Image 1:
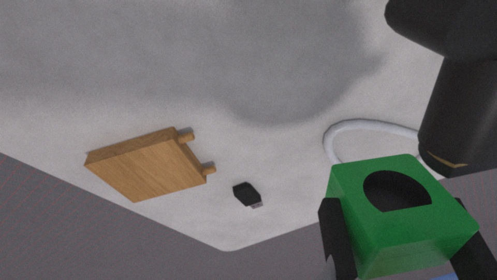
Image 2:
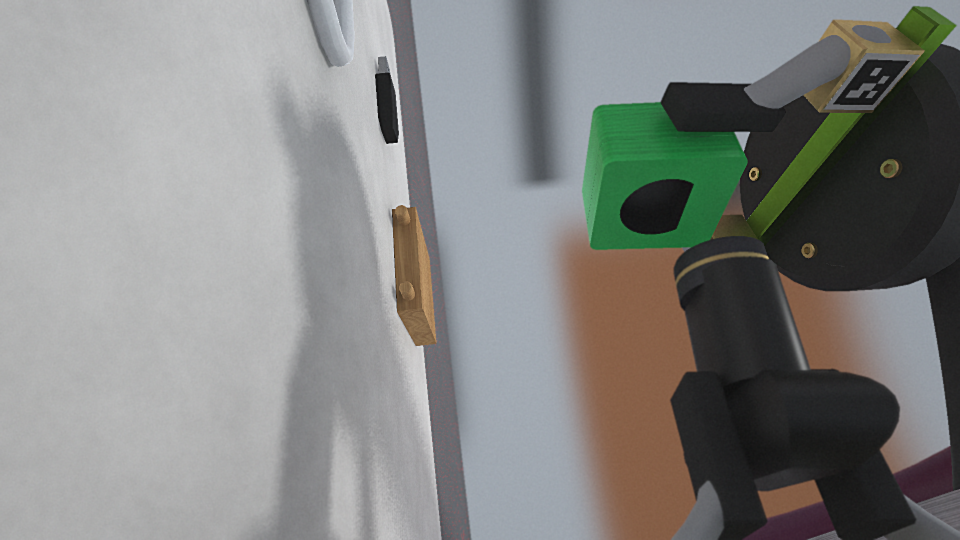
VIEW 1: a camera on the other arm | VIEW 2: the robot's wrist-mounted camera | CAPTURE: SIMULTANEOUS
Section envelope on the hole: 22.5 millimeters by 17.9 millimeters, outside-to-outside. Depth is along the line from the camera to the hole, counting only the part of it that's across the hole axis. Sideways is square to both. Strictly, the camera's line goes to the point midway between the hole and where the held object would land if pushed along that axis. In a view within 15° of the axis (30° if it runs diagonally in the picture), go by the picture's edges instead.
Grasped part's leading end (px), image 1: (461, 157)
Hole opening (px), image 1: (396, 192)
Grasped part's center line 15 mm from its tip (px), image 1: (485, 112)
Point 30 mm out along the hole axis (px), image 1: (429, 126)
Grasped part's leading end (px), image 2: (719, 260)
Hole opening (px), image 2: (660, 208)
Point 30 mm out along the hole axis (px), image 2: (685, 298)
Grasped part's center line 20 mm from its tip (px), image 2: (740, 337)
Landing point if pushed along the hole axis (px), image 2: (695, 190)
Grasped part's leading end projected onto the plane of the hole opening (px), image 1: (428, 207)
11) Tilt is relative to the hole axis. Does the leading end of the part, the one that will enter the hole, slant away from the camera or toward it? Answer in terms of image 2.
toward
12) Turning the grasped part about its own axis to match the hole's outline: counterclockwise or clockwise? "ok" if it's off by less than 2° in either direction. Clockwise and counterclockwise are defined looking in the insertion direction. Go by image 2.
ok
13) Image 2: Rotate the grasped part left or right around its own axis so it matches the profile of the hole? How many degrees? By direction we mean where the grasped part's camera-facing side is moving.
0.6° left
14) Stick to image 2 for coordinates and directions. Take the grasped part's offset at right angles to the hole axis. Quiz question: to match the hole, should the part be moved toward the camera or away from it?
Away from it
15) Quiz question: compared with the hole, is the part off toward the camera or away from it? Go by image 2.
Toward it
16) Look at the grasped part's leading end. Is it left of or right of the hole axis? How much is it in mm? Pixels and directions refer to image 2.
9.8 mm right
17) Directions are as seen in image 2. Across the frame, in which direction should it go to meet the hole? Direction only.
left
